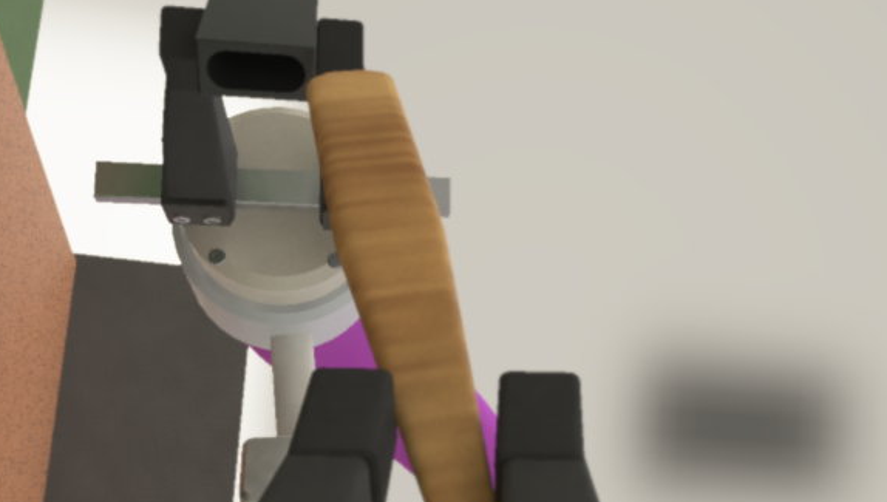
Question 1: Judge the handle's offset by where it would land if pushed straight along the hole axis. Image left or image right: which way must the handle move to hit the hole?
Image left

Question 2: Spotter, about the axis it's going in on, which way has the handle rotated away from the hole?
Counterclockwise

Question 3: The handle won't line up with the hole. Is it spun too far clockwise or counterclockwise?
It's spun 6° too far counterclockwise.

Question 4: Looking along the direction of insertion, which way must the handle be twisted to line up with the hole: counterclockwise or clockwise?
clockwise

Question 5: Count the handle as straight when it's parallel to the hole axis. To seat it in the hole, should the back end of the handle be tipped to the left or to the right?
left

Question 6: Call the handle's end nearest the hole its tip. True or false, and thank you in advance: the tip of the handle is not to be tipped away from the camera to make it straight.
False
